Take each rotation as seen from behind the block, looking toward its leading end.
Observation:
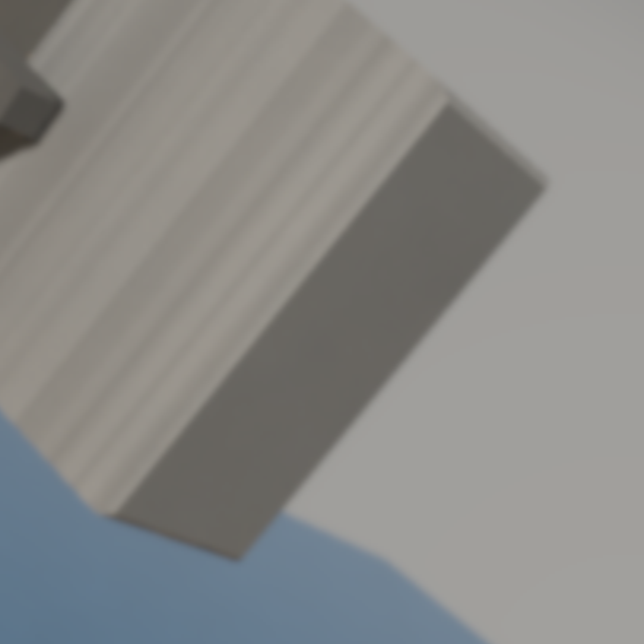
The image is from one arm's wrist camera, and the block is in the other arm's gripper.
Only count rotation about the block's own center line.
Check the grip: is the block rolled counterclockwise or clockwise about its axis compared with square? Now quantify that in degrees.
Counterclockwise, 5°
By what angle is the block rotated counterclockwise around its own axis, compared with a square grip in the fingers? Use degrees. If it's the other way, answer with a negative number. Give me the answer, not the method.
5
